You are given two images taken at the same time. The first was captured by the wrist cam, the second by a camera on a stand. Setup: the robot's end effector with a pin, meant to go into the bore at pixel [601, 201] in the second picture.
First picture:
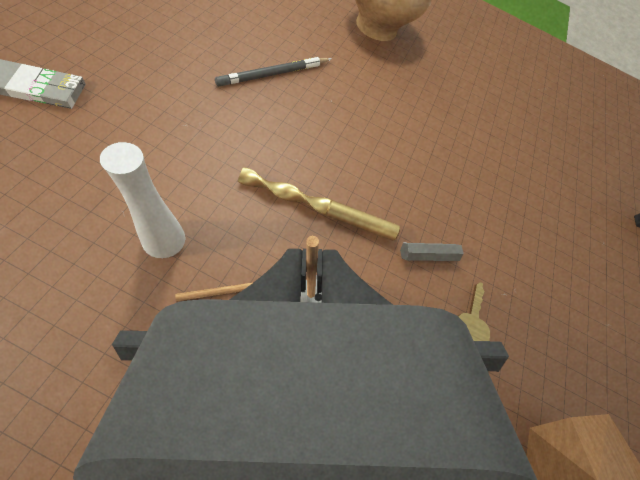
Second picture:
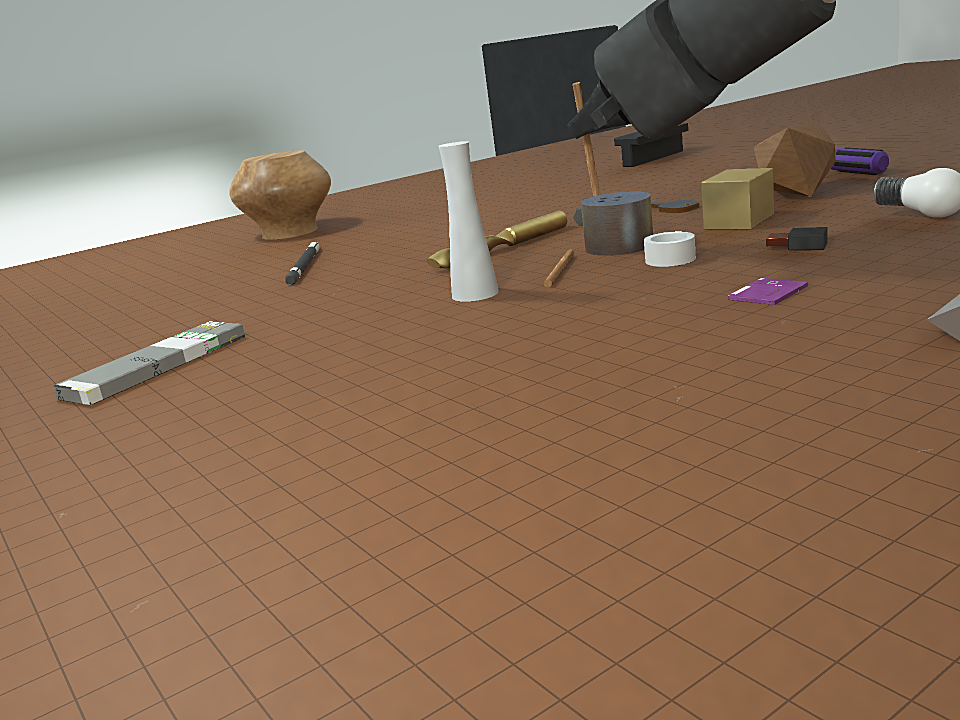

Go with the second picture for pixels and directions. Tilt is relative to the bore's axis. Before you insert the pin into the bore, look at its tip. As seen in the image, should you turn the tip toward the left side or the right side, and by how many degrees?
The left side, 5 degrees

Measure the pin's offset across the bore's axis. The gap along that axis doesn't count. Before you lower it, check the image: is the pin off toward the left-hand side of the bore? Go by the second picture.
Yes

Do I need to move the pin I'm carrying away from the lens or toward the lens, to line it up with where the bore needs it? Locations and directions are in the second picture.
I need to move it away from the lens.

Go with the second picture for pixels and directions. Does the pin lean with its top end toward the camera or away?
toward

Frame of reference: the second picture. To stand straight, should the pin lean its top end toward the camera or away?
away

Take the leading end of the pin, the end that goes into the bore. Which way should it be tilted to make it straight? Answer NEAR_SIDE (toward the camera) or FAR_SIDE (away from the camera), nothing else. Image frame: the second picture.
NEAR_SIDE
